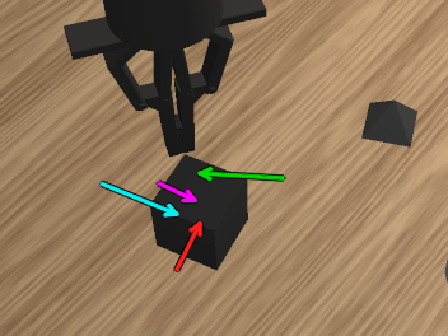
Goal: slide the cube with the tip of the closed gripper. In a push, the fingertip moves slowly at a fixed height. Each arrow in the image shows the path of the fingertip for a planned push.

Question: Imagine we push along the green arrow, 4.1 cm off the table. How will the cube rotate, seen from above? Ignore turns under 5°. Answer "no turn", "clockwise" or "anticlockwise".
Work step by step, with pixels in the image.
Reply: The push goes from (283, 178) to (200, 173).
In the image, it goes mostly left.
The center of mass is at (200, 212). Projected to the push's height, it's at (199, 195).
The push's line passes above the center of mass.
Pushing left, above the center of mass, turns it counterclockwise.
Answer: anticlockwise
